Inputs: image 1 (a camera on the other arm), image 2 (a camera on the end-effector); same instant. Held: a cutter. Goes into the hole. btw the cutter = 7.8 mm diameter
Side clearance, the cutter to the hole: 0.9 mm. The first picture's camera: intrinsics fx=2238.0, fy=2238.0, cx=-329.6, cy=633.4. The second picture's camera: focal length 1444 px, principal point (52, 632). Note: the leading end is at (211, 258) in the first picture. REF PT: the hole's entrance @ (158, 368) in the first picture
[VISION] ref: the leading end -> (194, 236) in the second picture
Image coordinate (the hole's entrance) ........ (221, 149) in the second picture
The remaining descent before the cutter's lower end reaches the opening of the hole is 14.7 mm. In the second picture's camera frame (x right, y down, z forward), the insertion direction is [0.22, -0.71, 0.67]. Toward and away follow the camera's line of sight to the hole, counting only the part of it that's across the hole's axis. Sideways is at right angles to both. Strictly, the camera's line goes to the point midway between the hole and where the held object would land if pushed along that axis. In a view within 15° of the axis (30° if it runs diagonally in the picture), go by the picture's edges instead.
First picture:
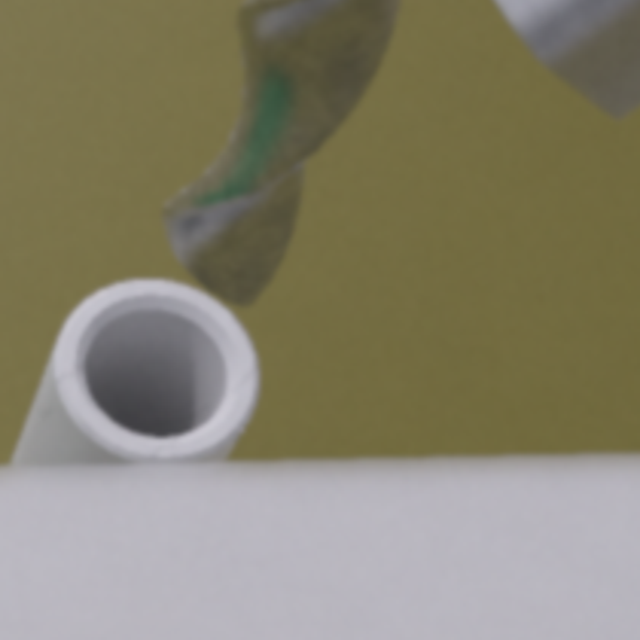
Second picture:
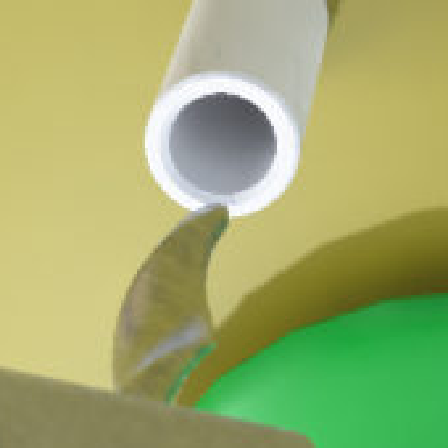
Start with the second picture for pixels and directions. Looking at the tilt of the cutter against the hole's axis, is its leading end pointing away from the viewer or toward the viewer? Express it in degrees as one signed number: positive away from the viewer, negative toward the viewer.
-1
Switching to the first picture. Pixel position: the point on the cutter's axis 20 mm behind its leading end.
(294, 68)
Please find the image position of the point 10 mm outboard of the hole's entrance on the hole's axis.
(192, 296)
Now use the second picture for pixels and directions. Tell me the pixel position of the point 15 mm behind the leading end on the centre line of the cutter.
(163, 344)
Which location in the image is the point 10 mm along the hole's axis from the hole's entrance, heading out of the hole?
(204, 206)
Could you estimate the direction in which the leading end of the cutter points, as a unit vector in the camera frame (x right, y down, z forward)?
[0.22, -0.72, 0.66]
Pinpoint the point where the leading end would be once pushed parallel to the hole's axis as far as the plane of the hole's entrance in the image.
(220, 148)
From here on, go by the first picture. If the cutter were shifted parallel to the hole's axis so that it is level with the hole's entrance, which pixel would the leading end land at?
(158, 367)
